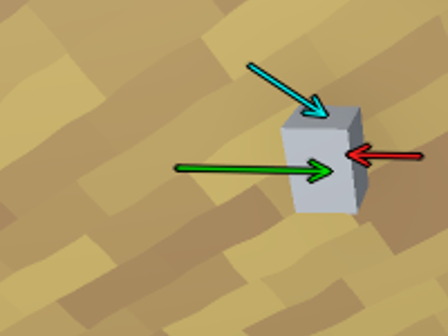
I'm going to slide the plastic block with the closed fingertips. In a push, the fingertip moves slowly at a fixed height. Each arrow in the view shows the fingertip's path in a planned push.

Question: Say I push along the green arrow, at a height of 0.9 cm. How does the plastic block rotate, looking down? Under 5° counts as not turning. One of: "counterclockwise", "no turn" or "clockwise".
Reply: counterclockwise
